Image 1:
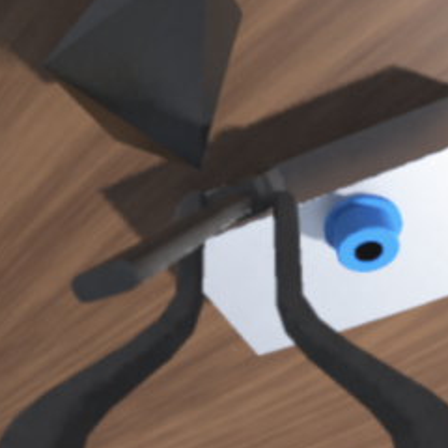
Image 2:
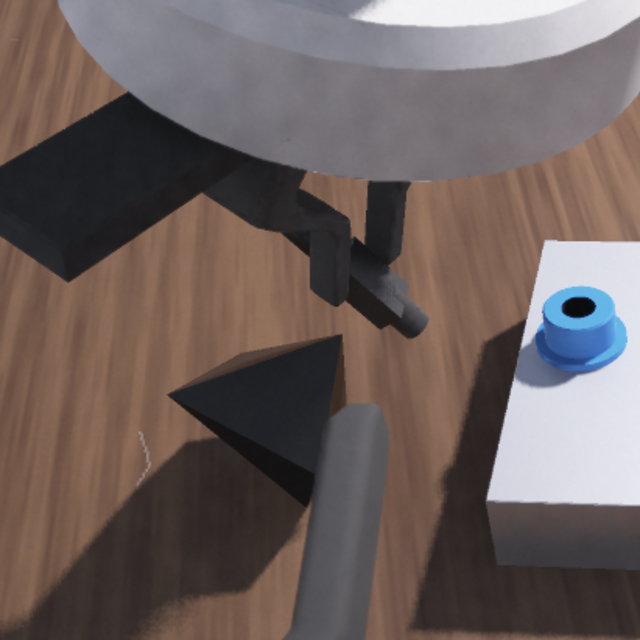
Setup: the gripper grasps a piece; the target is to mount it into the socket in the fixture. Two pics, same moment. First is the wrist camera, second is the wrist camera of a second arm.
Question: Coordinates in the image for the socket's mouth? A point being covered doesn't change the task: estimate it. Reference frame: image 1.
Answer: [368, 251]
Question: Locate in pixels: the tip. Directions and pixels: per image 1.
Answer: [268, 183]
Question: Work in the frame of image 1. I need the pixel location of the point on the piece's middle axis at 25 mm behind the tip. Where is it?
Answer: [221, 211]
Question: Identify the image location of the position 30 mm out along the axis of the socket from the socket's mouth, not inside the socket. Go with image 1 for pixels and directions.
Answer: [392, 365]
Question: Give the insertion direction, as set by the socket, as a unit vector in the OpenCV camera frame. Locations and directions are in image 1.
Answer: [0.00, -0.66, 0.75]
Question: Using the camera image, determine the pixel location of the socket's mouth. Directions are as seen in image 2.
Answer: [578, 307]
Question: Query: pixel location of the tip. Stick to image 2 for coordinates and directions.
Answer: [417, 326]
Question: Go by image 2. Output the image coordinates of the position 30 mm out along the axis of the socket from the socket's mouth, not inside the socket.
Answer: [566, 176]
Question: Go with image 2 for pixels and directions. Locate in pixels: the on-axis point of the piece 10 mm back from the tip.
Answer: [380, 294]
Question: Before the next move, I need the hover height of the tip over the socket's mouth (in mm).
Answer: 2.9
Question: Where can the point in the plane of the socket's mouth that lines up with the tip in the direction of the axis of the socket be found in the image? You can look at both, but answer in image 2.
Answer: [419, 338]
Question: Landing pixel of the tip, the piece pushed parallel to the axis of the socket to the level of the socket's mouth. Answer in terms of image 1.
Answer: [268, 174]
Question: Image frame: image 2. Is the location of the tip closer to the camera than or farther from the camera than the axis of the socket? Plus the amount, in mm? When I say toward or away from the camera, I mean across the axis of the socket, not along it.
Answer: 3.0 mm closer
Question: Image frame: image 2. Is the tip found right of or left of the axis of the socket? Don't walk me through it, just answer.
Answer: left
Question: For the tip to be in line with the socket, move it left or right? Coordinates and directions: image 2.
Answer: right
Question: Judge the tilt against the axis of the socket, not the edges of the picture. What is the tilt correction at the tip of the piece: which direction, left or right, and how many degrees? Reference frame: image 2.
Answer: Left, 34°
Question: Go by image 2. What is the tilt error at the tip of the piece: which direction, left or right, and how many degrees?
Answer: Right, 34°
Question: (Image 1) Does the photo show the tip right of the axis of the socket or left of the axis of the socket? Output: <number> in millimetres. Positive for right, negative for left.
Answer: -18.0
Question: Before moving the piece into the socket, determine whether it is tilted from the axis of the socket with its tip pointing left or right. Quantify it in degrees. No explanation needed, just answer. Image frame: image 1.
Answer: 13 degrees right
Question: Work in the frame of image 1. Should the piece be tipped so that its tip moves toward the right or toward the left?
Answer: Its tip should move toward the left.
